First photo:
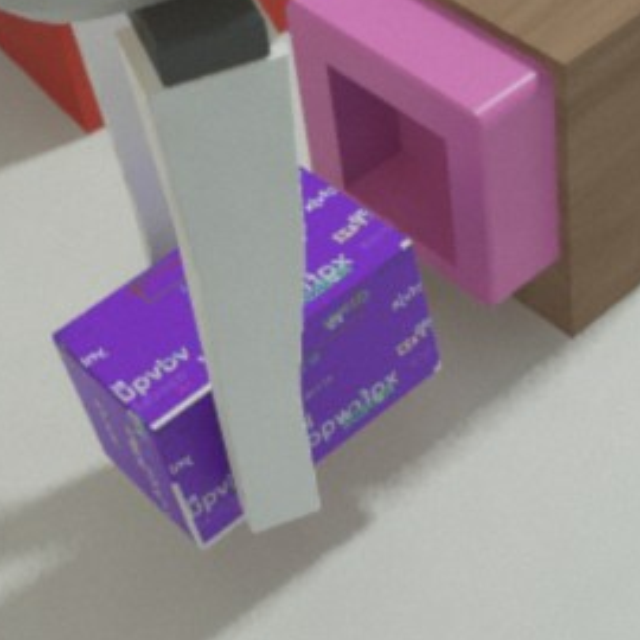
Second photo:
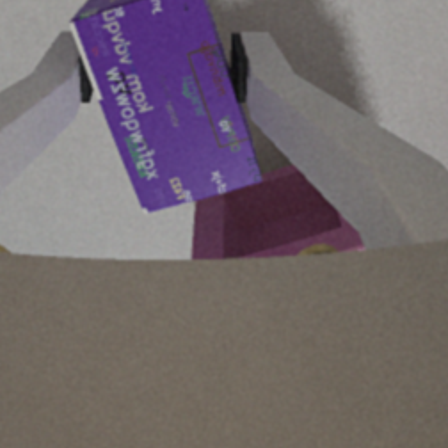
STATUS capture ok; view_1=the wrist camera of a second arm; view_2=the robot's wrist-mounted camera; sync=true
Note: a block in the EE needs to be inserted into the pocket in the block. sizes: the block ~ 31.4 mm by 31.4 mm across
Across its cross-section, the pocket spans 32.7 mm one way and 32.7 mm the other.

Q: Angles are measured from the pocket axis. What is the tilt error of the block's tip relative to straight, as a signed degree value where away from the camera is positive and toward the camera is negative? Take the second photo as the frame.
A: -3°
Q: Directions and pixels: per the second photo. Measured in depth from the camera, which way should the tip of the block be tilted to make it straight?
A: Away from the camera
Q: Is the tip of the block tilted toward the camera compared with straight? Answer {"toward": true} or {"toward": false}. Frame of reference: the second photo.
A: {"toward": true}
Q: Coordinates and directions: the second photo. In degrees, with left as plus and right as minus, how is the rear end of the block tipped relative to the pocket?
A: -3°
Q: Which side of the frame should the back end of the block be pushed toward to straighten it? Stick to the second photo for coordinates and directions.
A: Left
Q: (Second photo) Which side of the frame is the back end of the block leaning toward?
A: Right
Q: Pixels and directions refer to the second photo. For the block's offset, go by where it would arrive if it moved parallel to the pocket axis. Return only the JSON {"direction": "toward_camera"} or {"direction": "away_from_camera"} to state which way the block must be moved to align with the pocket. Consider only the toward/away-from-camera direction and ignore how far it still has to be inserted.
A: {"direction": "toward_camera"}
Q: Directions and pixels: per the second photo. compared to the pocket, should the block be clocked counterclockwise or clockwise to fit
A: clockwise
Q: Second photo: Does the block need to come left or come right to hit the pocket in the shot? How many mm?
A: Right, 15 mm
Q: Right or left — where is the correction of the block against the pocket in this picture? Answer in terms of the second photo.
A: Right
